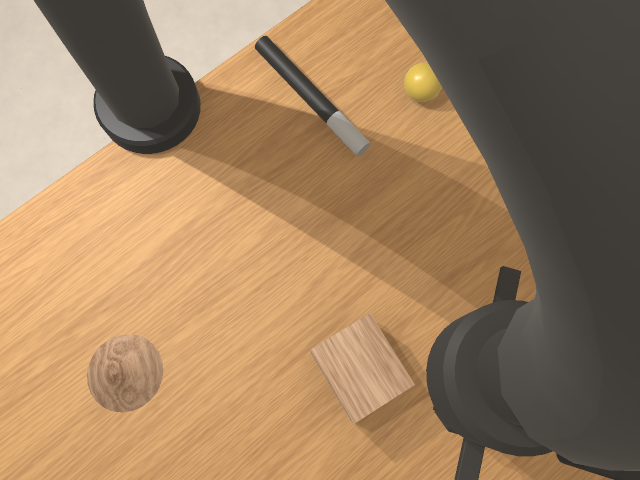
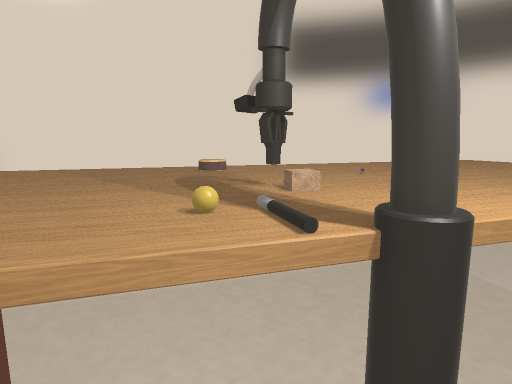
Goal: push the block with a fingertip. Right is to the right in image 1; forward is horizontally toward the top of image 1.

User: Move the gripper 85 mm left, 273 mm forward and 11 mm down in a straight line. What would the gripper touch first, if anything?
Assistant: Nothing
